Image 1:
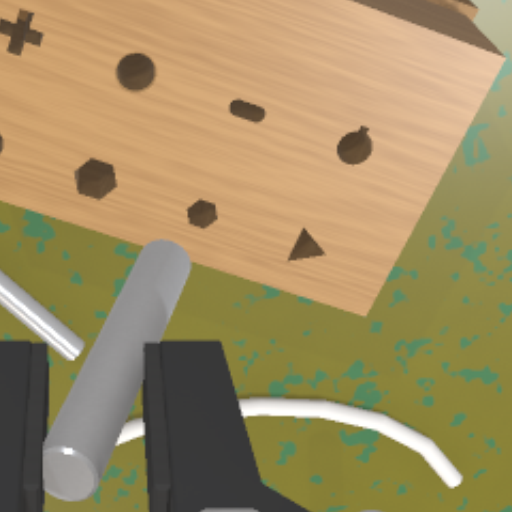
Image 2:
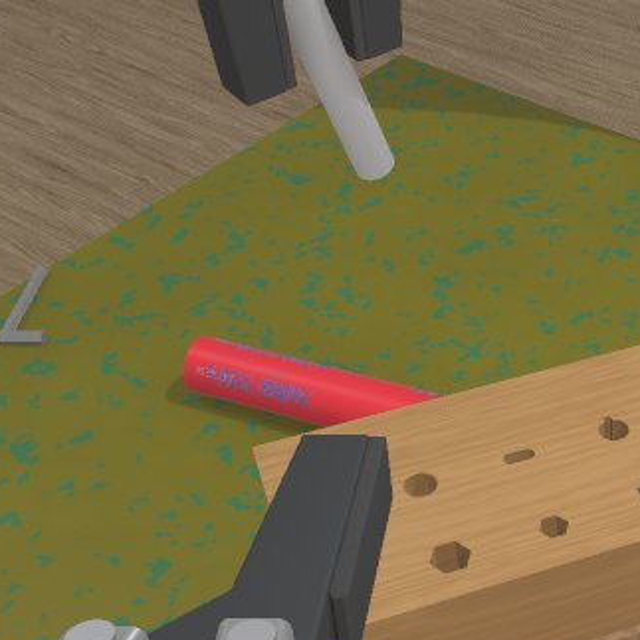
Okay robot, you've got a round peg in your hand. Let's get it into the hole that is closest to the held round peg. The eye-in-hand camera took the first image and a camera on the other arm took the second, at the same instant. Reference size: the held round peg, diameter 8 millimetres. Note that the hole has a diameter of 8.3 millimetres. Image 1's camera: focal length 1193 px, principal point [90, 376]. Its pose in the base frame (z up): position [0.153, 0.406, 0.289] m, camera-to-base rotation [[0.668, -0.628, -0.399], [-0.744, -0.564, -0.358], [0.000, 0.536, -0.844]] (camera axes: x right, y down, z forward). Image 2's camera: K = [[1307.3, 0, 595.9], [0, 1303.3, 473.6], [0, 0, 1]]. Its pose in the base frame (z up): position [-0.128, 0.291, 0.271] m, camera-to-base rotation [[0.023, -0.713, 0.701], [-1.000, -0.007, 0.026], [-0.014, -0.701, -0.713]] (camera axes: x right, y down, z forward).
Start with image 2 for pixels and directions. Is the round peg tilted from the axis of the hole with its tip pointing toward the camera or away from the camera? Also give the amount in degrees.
Away, 10°
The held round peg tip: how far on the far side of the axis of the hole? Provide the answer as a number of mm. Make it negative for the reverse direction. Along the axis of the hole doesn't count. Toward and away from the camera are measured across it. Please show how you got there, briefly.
Image 2: tip at [375, 167], hole at [419, 483]
Image 1: tip at [165, 261], hole at [135, 72]
Let g be the gap along the axis, d the offset away from image 2's camera, and s the offset to the right in image 2
s ≈ 1.2 mm
In image 2 it looks 64.5 mm out along the axis: 0.7 g + 0.71 d = 64.5
In image 1 it looks 28.1 mm out along the axis: 0.31 g - 0.77 d + 0.56 s = 28.1
Solving: g = 91.1 mm, d = 1.0 mm
Final answer: 1.0
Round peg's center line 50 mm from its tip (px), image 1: [71, 462]
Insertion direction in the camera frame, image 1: [0.00, -0.54, 0.84]
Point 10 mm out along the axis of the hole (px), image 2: [415, 455]
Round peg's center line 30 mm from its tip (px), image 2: [321, 49]
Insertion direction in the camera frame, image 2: [0.01, 0.70, 0.71]
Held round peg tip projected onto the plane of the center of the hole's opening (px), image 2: [424, 480]
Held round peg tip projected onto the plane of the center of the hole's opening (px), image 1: [143, 70]
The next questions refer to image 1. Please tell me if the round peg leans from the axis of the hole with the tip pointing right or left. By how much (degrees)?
Right, 16°
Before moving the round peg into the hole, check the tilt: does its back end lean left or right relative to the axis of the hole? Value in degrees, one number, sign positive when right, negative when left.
-16
